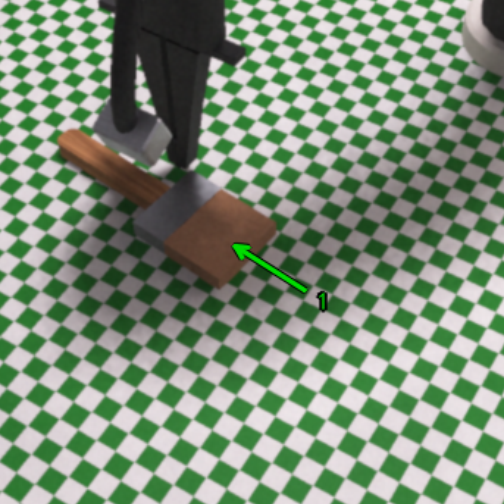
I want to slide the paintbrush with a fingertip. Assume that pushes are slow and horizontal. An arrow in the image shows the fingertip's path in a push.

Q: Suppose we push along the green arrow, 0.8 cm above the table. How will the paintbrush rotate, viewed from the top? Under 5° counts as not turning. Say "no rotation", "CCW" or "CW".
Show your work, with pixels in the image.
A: The push goes from (304, 290) to (235, 246).
In the image, it goes mostly left.
The center of mass is at (172, 207).
The push's line passes through the center of mass.
Pushing left, through the center of mass, slides it with almost no turn.
Answer: no rotation
